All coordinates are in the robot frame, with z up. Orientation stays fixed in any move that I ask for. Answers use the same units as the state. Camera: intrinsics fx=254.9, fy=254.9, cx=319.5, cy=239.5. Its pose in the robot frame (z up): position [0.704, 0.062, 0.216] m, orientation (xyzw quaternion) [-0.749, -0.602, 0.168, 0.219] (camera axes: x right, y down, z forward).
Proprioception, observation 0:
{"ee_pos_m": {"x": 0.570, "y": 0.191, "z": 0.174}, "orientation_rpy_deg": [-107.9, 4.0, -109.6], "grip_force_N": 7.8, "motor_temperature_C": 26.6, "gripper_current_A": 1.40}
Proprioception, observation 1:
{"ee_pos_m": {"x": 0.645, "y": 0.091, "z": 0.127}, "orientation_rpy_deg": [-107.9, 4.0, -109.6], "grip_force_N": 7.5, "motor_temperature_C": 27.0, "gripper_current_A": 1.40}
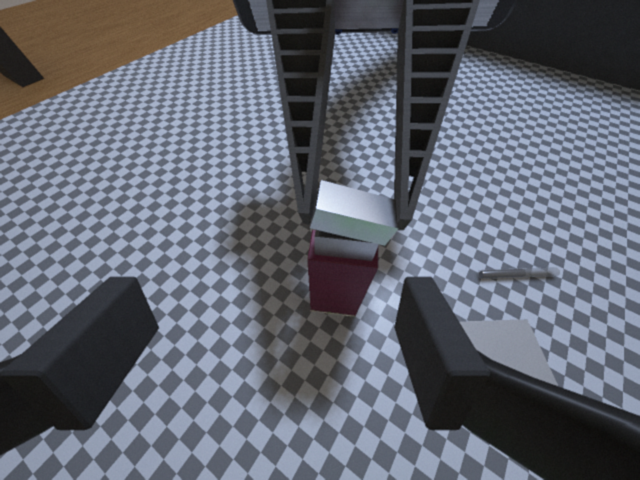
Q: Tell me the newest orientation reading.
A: [-107.9, 4.0, -109.6]

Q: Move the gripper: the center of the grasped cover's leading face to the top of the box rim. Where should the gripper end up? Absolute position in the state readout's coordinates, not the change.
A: {"x": 0.643, "y": 0.092, "z": 0.119}

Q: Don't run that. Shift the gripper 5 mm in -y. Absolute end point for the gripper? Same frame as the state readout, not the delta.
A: {"x": 0.645, "y": 0.086, "z": 0.127}
